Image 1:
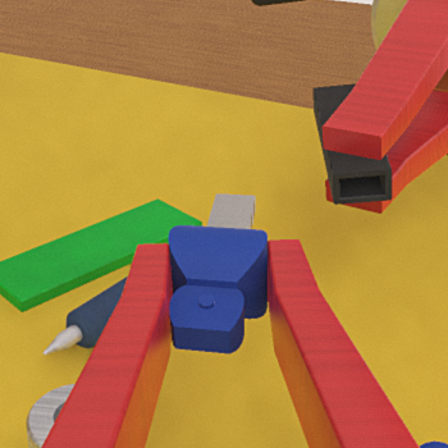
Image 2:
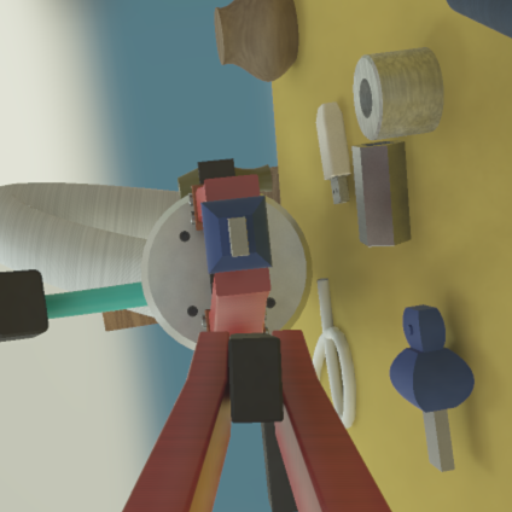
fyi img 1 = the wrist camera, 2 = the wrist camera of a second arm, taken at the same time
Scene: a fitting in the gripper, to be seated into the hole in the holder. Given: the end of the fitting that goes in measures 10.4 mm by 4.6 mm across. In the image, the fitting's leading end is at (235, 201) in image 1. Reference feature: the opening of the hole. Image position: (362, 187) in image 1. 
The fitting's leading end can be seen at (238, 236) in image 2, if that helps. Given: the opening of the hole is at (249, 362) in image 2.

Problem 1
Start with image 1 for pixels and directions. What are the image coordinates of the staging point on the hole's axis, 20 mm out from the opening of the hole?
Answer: (374, 230)

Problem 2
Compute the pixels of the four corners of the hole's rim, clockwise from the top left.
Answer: (339, 179), (385, 175), (385, 195), (340, 198)

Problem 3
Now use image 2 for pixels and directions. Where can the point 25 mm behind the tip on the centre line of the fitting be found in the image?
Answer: (236, 235)

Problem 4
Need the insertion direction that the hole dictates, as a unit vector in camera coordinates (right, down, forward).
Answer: [-0.02, -0.07, -1.00]

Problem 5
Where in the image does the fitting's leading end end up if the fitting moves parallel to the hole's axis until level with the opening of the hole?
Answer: (238, 234)

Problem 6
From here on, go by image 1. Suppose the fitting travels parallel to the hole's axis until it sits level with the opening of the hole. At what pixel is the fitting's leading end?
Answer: (235, 192)

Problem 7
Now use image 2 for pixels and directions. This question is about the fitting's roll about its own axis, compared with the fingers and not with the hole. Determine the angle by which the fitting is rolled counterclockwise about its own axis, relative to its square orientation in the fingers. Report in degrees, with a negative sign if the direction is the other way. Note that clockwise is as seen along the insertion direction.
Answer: 0

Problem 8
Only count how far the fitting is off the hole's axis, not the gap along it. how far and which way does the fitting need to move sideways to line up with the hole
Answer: 2.7 mm right

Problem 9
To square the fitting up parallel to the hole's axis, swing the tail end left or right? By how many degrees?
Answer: 1° right

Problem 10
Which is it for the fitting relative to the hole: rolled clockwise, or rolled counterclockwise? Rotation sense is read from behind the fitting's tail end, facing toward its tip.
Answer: Clockwise

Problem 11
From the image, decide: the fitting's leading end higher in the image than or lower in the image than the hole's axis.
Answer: Higher

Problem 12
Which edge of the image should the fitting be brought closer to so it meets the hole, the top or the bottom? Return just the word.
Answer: bottom

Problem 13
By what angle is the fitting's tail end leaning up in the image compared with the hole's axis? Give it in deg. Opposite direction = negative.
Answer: 8

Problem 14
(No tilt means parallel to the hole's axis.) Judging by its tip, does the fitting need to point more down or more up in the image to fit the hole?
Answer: up

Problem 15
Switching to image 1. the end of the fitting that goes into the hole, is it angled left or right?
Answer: right

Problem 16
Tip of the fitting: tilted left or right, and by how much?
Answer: Right by 8°
